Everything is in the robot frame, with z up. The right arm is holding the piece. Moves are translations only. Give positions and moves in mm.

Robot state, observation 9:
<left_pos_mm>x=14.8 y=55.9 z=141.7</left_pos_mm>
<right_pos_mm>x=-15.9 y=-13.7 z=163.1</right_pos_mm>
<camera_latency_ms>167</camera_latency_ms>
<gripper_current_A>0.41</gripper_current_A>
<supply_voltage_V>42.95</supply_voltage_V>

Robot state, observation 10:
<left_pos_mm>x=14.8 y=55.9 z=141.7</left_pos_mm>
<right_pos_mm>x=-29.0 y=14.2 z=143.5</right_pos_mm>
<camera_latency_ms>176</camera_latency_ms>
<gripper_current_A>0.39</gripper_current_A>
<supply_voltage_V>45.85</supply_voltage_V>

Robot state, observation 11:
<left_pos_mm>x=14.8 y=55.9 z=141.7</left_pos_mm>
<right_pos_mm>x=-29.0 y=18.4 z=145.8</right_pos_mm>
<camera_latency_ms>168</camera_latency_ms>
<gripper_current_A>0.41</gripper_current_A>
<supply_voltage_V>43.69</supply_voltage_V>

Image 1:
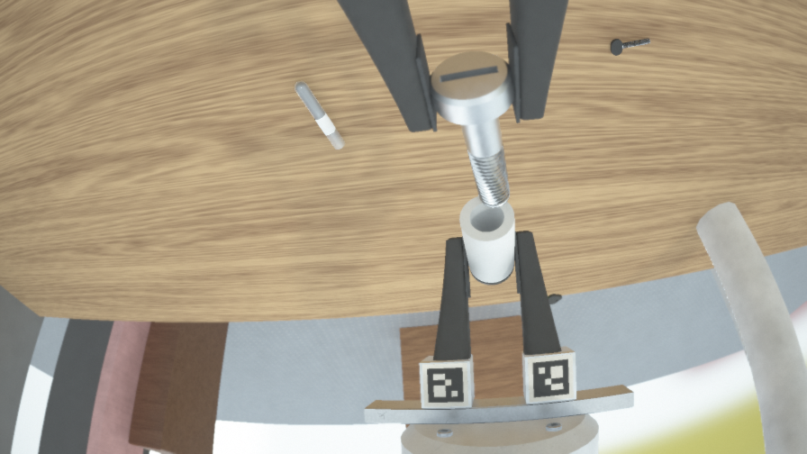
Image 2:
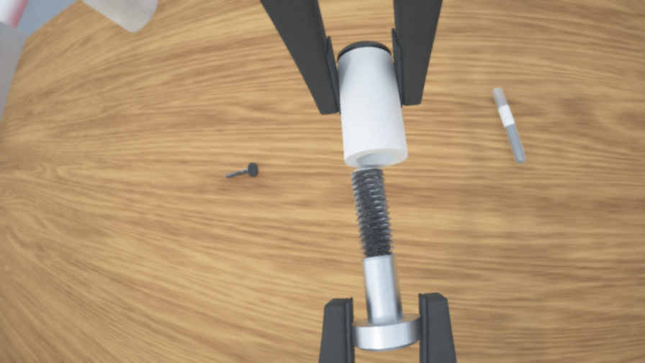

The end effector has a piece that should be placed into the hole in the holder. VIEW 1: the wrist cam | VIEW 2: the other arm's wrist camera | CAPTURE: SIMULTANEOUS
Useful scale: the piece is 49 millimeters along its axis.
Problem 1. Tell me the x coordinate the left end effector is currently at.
14.8 mm
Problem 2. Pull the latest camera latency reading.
168 ms
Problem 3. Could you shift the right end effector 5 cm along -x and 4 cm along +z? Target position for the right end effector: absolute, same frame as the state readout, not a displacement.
x=-79.0 y=18.4 z=185.8
